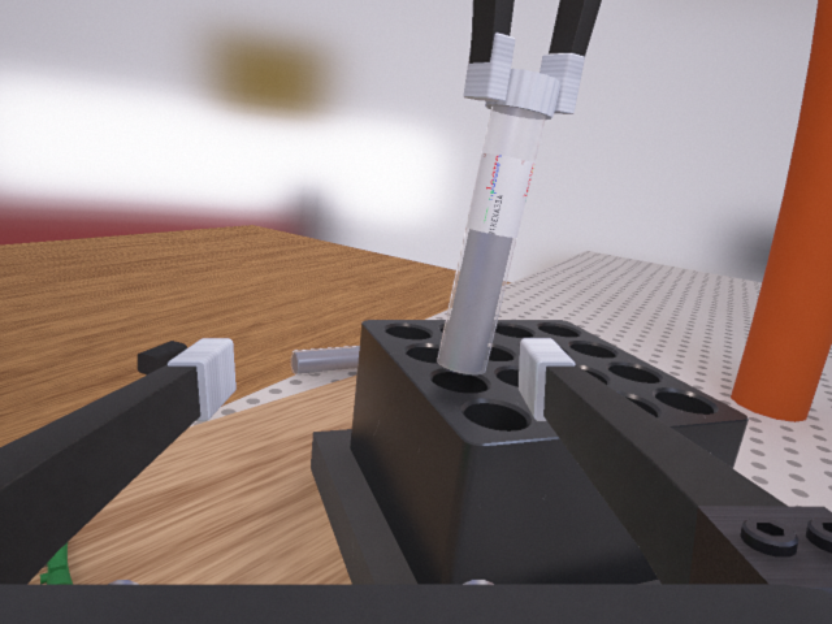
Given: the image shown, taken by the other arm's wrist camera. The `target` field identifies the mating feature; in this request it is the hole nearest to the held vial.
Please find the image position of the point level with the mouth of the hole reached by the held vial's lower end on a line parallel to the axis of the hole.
[458, 381]
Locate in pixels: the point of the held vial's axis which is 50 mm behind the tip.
[483, 266]
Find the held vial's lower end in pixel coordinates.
[460, 367]
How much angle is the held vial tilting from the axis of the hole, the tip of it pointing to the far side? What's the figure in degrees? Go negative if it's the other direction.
-4
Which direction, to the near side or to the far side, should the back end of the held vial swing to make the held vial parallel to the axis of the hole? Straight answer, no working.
near side
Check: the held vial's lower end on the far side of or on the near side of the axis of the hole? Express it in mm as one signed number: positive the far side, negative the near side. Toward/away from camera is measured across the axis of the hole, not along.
-2
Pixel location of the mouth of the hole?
[460, 379]
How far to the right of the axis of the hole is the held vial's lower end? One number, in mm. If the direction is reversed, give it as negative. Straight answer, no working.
-1
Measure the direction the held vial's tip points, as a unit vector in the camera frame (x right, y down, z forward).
[-0.19, 0.95, 0.23]
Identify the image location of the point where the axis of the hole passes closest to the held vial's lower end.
[462, 365]
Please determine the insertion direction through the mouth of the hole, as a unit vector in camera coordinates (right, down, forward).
[-0.11, 0.95, 0.28]
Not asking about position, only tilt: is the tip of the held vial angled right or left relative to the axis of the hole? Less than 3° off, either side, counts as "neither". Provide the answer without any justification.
left
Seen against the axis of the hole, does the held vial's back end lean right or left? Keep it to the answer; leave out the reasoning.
right
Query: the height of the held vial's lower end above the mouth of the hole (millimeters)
7 mm
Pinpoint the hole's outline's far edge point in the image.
[461, 369]
